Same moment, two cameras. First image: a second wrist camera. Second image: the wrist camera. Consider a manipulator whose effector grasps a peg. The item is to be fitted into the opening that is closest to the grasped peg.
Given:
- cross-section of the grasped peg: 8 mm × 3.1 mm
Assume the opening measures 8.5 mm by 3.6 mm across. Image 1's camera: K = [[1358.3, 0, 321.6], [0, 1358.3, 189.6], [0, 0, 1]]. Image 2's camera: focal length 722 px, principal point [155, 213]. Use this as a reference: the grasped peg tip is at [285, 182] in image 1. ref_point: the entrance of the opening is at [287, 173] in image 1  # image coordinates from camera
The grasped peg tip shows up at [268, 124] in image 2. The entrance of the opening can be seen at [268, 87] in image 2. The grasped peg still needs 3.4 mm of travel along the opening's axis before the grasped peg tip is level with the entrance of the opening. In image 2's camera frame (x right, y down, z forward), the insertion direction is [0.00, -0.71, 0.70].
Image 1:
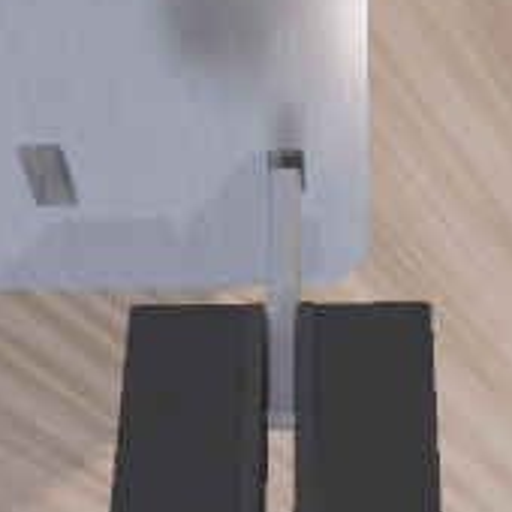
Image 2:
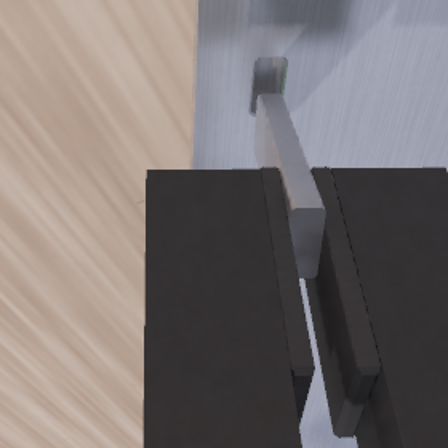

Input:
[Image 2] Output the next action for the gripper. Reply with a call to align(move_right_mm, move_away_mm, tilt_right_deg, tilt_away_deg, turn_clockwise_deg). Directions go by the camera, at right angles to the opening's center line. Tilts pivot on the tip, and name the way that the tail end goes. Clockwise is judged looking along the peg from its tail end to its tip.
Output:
align(0.8, -2.9, -3, 12, 0)
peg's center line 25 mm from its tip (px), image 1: [283, 412]
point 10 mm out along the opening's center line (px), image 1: [285, 249]
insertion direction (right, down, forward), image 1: [0.00, -0.82, 0.58]
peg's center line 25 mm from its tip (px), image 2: [303, 238]
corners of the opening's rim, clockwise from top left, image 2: [256, 58], [286, 58], [278, 115], [250, 115]
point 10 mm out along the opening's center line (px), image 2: [277, 139]
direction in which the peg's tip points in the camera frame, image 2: [0.00, -0.54, 0.84]
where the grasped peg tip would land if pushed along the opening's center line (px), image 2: [265, 107]
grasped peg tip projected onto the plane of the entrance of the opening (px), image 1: [286, 157]
